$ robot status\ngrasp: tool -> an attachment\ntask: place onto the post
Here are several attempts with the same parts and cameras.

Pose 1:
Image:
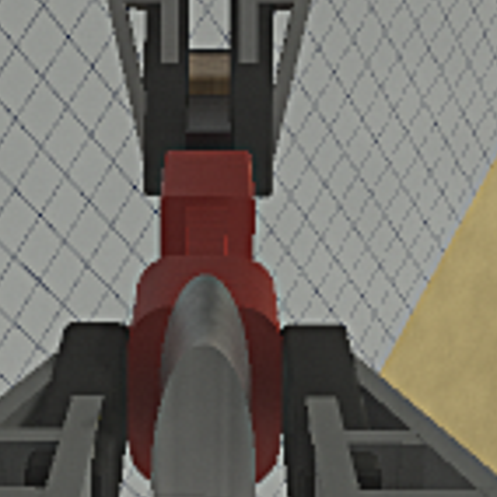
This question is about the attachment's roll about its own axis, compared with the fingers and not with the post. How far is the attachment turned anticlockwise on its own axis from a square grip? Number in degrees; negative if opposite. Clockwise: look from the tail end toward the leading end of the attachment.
0
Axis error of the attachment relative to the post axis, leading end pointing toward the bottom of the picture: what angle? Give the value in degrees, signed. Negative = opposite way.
0
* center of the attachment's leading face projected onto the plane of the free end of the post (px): (208, 175)

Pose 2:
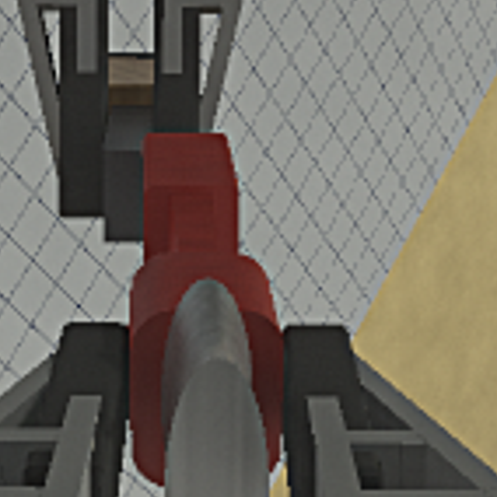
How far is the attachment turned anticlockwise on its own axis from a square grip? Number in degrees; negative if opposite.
0
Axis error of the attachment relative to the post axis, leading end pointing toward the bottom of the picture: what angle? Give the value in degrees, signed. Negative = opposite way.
-1
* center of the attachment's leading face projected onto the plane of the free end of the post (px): (185, 195)

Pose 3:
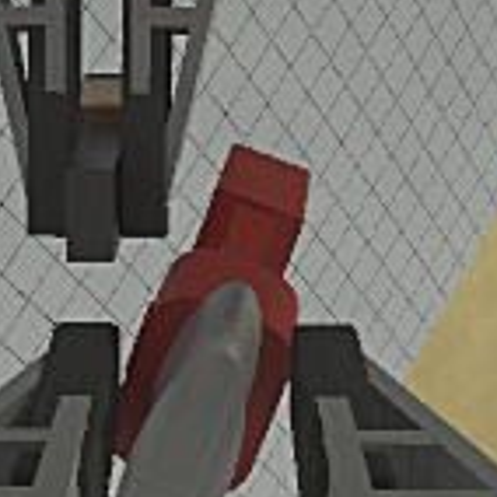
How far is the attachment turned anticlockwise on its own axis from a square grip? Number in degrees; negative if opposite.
-20
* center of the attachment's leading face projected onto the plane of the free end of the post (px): (250, 215)

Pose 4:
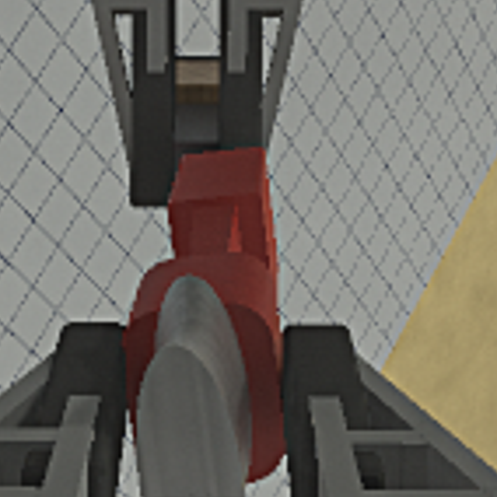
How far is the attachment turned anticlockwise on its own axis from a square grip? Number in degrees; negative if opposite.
+7
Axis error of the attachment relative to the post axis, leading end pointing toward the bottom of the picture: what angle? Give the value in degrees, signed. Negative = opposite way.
0
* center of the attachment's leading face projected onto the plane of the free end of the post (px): (229, 184)

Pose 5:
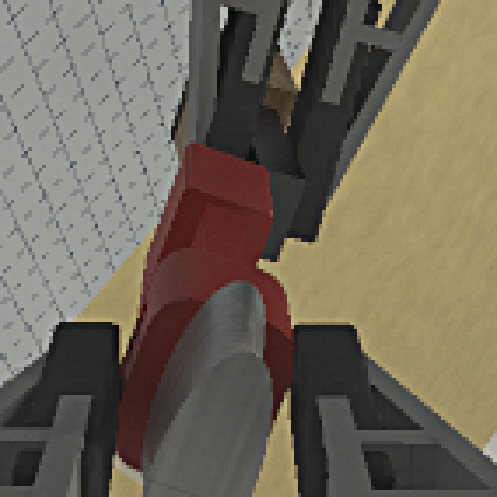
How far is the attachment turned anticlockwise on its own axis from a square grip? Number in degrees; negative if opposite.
-20
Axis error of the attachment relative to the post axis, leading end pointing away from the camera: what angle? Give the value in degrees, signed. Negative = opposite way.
+10
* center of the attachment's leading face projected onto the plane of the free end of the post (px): (202, 200)

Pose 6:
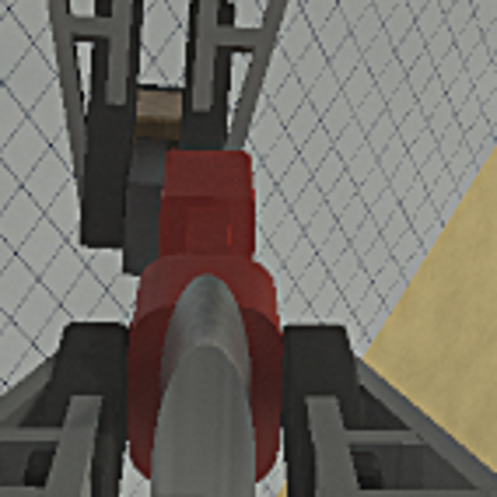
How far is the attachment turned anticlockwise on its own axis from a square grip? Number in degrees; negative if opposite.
-1
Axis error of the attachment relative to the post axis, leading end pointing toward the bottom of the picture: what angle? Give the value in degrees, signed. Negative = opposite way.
0
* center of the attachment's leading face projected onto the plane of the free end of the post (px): (207, 213)

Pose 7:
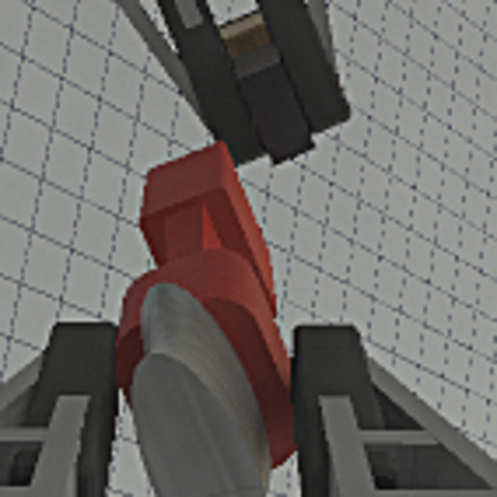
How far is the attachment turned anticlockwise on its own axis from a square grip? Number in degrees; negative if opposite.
+22
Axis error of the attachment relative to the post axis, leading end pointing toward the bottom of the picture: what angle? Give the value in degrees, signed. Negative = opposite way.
-3
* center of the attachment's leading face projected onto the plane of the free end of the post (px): (208, 203)

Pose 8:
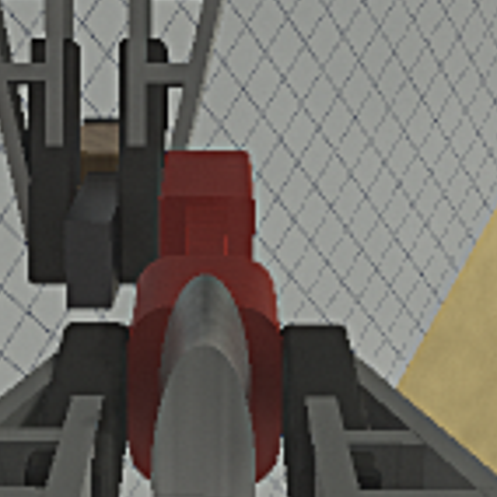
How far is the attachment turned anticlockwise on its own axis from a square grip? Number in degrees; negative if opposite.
0
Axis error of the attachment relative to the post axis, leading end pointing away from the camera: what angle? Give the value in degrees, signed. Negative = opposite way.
+1
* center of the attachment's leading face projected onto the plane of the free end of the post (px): (209, 200)
